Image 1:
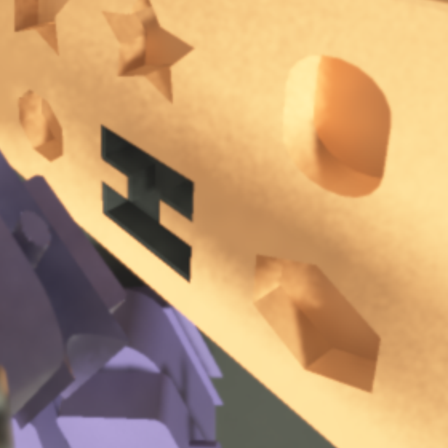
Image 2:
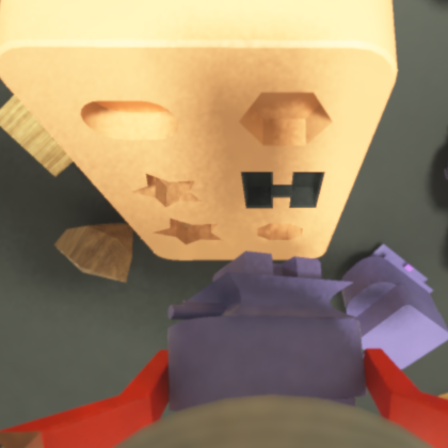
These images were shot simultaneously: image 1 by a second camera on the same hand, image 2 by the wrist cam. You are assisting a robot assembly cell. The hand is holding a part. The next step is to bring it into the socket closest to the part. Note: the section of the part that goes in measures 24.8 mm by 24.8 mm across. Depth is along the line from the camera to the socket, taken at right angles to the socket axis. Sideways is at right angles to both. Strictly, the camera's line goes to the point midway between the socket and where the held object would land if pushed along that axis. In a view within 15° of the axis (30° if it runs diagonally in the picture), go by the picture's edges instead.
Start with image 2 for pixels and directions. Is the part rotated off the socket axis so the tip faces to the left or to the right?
Left

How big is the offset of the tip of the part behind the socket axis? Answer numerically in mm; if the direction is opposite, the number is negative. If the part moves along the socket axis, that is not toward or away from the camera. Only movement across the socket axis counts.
-8.6

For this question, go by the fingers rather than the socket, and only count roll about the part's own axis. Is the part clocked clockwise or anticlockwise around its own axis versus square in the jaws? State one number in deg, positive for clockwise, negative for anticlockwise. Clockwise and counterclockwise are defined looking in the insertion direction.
28

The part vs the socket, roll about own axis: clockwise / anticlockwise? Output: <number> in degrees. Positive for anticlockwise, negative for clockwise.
-28

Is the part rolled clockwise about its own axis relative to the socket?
Yes
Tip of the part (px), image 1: [66, 255]
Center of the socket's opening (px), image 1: [143, 199]
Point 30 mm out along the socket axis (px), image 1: [38, 253]
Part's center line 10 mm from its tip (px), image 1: [24, 279]
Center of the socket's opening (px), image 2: [281, 191]
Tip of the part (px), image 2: [264, 266]
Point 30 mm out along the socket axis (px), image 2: [283, 275]
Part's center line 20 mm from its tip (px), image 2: [268, 329]
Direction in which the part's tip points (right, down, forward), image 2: [-0.07, -0.98, 0.18]
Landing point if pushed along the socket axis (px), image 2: [264, 179]
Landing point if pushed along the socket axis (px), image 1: [174, 198]

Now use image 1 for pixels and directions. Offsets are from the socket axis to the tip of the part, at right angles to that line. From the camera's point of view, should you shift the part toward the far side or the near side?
The far side

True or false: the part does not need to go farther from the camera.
False
